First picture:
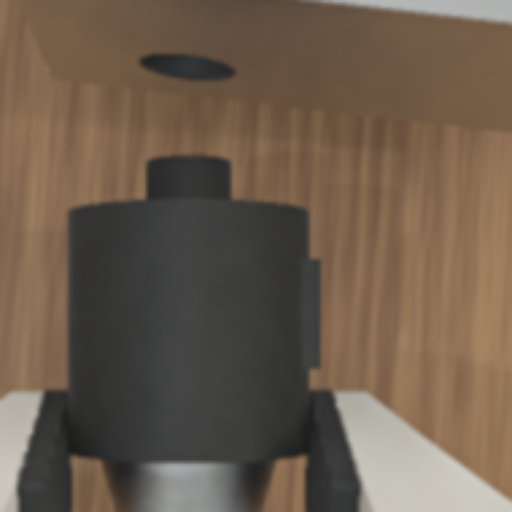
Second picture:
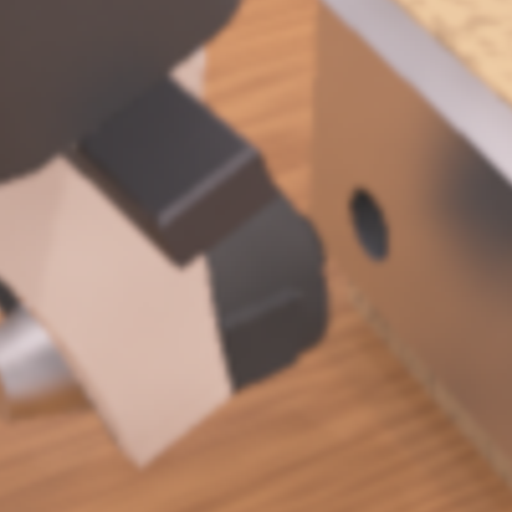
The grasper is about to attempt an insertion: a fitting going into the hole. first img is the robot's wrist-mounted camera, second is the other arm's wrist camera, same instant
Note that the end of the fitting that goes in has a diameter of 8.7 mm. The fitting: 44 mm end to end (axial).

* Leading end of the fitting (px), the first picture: (188, 161)
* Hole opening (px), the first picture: (187, 67)
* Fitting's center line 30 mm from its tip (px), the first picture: (188, 463)
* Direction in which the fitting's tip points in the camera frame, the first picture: [0.00, -1.00, -0.01]
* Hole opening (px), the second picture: (369, 224)
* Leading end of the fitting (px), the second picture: (306, 242)
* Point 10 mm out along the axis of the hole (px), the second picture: (298, 246)
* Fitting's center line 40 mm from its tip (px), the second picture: (20, 369)
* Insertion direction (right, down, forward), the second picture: [0.90, -0.24, 0.35]
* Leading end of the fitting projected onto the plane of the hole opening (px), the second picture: (375, 221)
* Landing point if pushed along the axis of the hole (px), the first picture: (199, 65)
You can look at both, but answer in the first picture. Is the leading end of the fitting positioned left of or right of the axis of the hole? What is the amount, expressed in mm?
Right, 1.2 mm
